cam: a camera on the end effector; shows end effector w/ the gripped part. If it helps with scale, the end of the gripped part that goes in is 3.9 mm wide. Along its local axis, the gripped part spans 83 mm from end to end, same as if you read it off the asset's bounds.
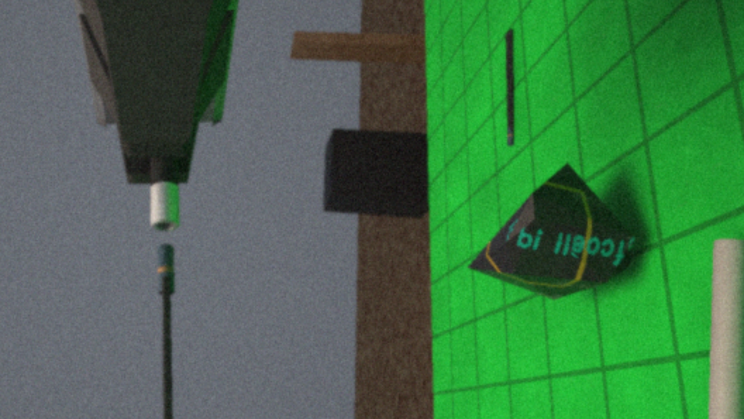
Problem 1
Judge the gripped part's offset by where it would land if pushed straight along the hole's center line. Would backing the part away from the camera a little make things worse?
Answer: Yes
